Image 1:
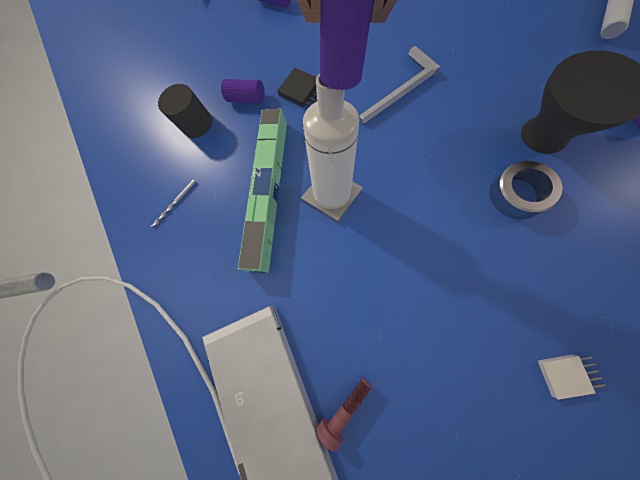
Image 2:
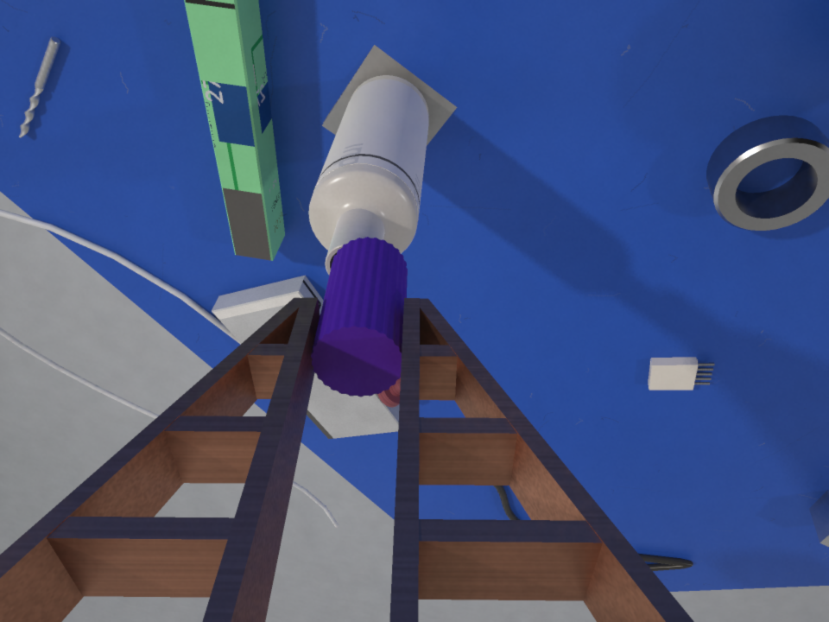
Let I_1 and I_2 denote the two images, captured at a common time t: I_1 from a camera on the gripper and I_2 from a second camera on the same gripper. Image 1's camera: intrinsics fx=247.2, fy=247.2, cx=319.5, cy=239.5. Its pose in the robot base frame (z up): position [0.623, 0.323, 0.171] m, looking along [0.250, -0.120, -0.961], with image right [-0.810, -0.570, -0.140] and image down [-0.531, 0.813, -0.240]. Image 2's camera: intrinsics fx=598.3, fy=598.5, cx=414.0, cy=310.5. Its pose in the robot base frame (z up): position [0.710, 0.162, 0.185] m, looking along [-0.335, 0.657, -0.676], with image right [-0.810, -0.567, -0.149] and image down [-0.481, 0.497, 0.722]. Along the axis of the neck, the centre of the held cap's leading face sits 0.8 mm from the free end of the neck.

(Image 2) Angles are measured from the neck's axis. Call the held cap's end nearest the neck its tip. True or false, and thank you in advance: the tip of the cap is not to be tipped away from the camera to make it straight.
True

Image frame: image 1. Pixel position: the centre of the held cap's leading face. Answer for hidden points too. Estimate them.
[340, 76]

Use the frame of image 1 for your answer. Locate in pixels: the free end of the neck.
[330, 78]

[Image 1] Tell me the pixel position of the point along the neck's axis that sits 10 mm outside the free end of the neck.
[330, 53]

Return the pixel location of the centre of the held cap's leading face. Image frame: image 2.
[369, 270]

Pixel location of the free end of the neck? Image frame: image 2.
[351, 267]

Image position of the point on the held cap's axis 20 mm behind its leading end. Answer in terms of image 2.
[362, 324]

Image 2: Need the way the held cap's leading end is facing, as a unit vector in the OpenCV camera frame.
[0.01, -0.59, 0.81]

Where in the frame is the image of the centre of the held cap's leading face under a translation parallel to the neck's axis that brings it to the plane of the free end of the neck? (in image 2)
[370, 267]

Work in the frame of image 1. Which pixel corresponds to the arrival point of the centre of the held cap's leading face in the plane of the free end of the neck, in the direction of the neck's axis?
[340, 78]
